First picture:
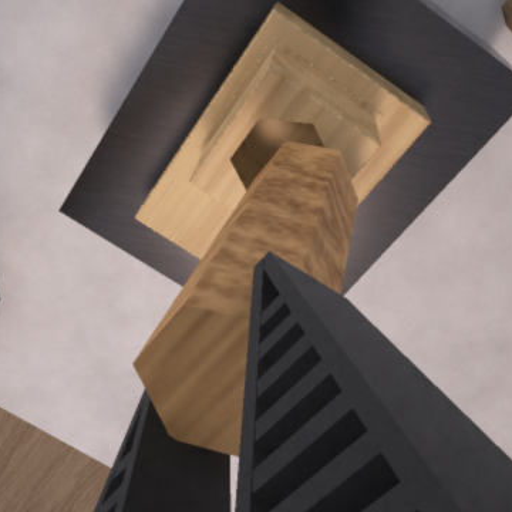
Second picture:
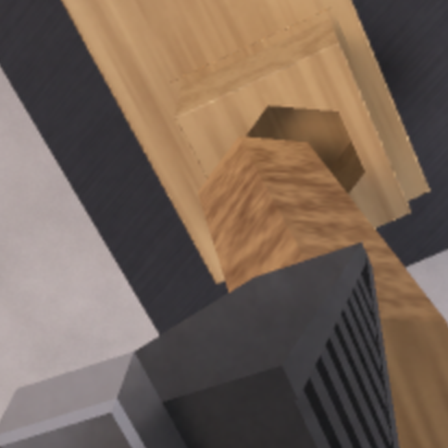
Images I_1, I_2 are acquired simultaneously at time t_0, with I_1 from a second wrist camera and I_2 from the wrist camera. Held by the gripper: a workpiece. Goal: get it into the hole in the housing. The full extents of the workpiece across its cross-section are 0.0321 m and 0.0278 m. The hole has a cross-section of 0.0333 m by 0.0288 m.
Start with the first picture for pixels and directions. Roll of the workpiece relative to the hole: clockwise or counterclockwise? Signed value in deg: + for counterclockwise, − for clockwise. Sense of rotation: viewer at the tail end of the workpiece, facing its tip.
-3
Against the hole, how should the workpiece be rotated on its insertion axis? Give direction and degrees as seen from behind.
Anticlockwise 3°
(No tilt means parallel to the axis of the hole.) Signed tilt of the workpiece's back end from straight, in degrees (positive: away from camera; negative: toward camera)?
-4°
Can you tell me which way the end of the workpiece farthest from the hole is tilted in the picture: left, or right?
Left
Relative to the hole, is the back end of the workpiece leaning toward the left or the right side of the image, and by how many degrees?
Toward the left side, 7 degrees
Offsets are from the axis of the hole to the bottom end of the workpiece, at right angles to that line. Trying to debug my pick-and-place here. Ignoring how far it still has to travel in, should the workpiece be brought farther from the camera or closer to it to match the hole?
Closer
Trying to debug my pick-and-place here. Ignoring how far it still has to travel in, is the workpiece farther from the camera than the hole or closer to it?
Farther
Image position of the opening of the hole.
(281, 164)
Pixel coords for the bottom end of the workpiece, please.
(305, 188)
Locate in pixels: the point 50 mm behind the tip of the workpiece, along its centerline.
(275, 261)
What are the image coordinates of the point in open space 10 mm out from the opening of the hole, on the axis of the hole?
(279, 177)
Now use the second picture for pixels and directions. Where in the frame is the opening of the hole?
(297, 166)
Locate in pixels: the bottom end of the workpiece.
(265, 197)
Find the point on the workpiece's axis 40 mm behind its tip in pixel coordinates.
(298, 260)
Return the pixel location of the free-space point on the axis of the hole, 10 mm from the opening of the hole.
(299, 181)
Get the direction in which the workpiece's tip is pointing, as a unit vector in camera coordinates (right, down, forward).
[-0.20, -0.36, 0.91]
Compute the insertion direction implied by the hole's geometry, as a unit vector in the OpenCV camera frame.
[-0.07, -0.42, 0.90]
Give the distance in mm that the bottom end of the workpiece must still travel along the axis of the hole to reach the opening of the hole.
8.3 mm
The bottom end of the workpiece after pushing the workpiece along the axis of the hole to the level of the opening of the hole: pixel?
(264, 184)
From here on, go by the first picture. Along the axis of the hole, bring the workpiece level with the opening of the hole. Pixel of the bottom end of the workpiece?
(306, 177)
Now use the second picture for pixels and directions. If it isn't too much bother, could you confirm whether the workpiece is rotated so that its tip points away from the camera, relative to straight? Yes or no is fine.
Yes
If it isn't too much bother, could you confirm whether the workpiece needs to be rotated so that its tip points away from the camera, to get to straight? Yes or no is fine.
No
